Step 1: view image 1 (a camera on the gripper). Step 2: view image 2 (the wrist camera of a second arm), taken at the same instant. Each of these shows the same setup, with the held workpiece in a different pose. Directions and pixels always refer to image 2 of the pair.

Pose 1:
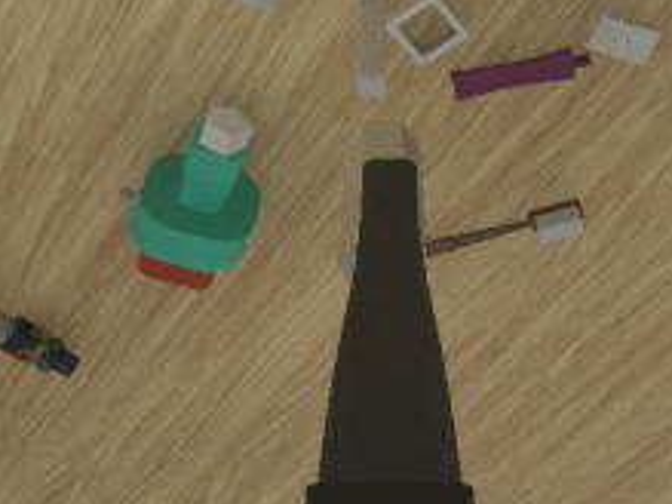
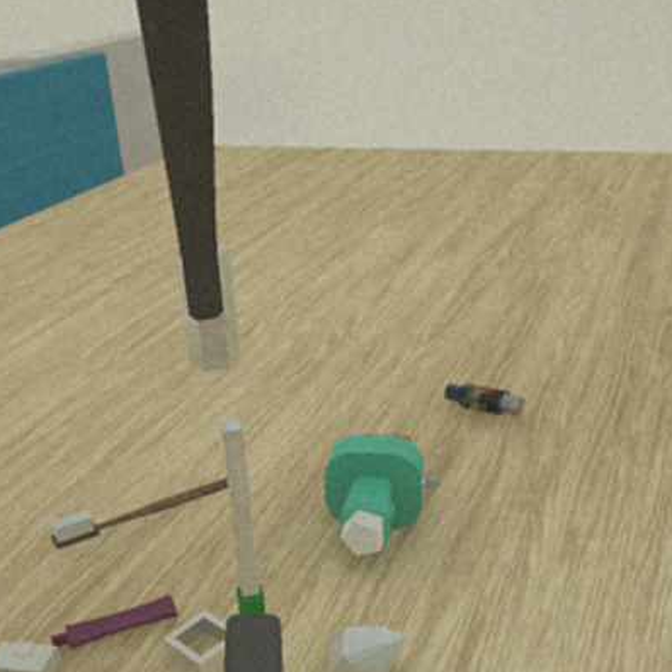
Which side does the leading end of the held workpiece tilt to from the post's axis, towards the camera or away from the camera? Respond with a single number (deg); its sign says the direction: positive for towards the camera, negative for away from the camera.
0
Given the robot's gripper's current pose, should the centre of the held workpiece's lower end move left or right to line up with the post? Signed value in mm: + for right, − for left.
3.0
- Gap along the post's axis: 21.4 mm

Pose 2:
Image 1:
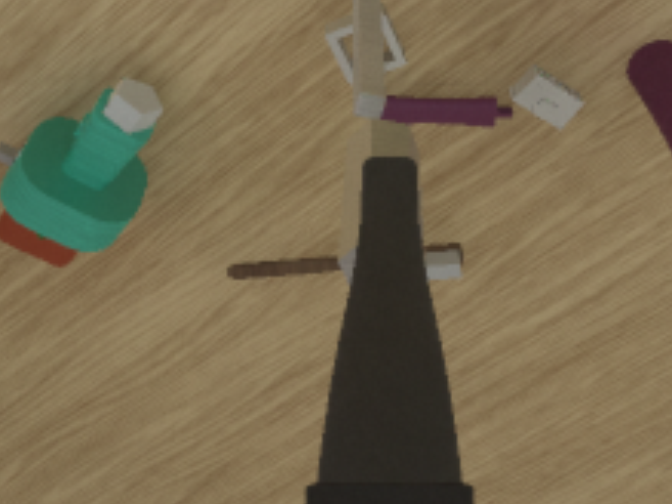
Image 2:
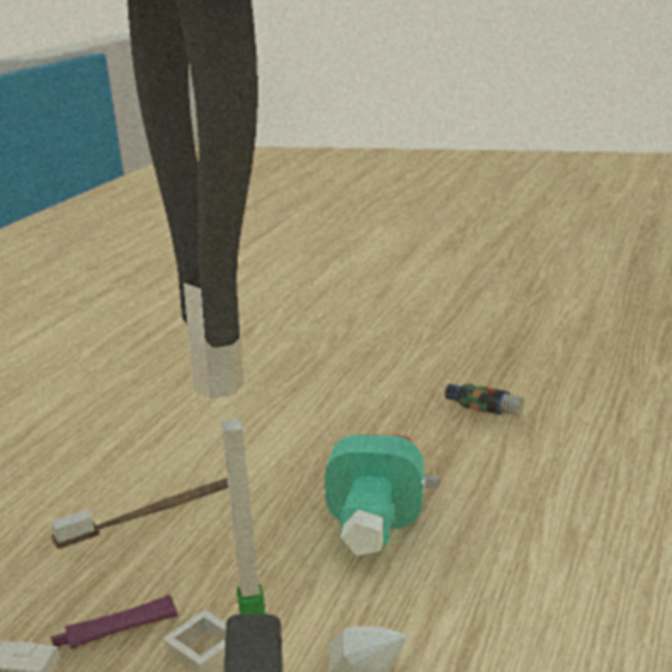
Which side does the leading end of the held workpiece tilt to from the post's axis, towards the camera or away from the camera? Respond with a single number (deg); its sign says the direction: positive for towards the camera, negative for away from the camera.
1
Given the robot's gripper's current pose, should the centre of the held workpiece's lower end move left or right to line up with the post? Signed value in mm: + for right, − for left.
2.7
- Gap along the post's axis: 12.7 mm

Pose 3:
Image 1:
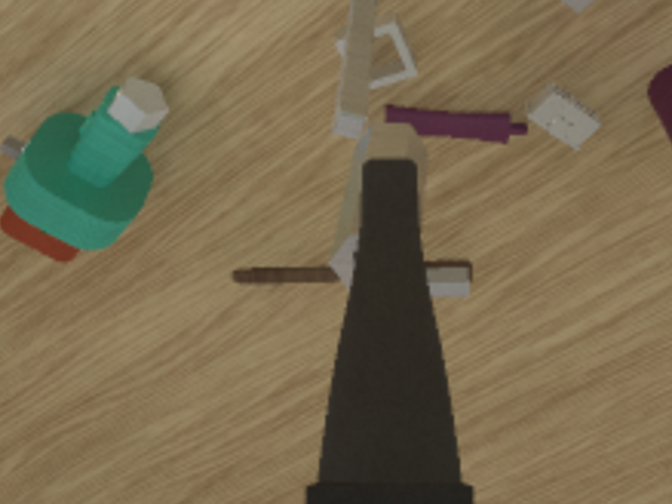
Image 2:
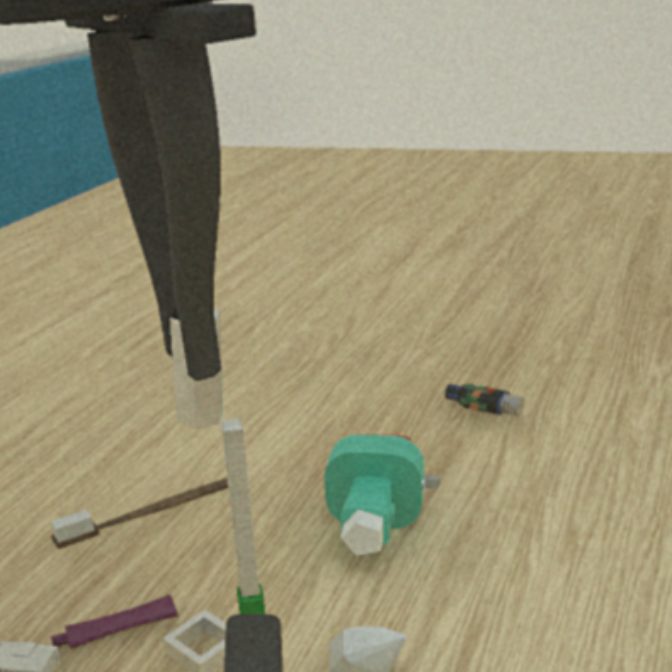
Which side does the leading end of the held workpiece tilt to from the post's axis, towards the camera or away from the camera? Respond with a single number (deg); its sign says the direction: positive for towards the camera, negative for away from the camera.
0
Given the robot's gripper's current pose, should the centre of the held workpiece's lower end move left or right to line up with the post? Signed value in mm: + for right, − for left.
9.7
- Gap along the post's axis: 3.2 mm
